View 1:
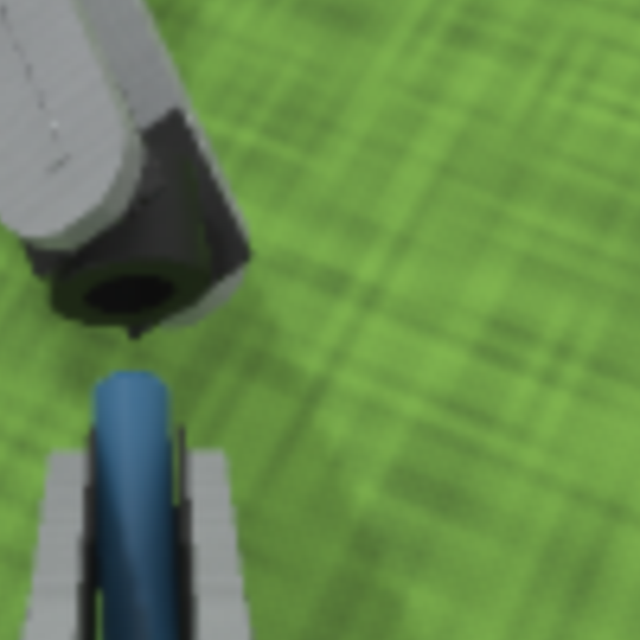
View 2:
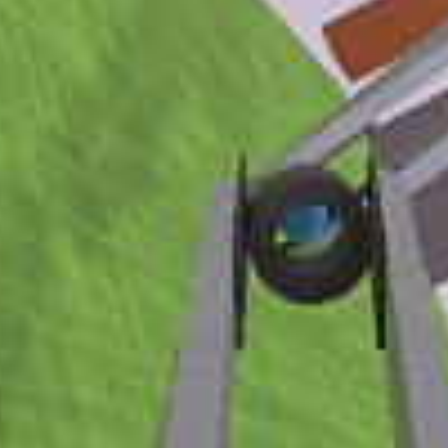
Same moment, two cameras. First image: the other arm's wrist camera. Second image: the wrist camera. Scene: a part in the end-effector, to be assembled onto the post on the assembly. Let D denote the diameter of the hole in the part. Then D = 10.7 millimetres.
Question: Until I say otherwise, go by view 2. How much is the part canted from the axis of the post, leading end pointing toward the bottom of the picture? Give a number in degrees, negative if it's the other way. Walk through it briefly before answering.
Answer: Leading end at (304, 223)
10 mm back along its center line: (309, 235)
If it were straight, that would be at (305, 232)
The difference has a component of 3.1 px toward the bottom of the picture
At about 6.65 px/mm, that's 3.1 / 6.65 = 0.5 mm
Its back end leans asin(0.5 / 10) = 3° that way, so its leading end points toward the top of the picture
=> -3
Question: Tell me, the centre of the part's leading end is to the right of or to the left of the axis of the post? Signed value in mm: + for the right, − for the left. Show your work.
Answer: Leading end at (304, 223), post at (302, 217)
Gap along the axis ≈ 10.6 mm
Pushed straight on, it lands at (304, 214)
Its miss has a component of 1.7 px to the right
Scale that way ≈ 5.93 px/mm
Offset = 1.7 / 5.93 = 0.3 mm
=> 0.3
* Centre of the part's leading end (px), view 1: (130, 294)
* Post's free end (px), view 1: (130, 381)
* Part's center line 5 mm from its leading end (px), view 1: (125, 255)
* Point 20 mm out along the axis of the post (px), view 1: (124, 224)
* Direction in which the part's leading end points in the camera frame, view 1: [0.11, 0.87, -0.49]
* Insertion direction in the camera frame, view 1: [0.04, 0.86, -0.51]
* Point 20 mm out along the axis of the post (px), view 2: (303, 235)
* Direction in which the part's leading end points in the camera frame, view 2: [-0.09, 0.02, 1.00]
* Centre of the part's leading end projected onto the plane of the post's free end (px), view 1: (133, 379)
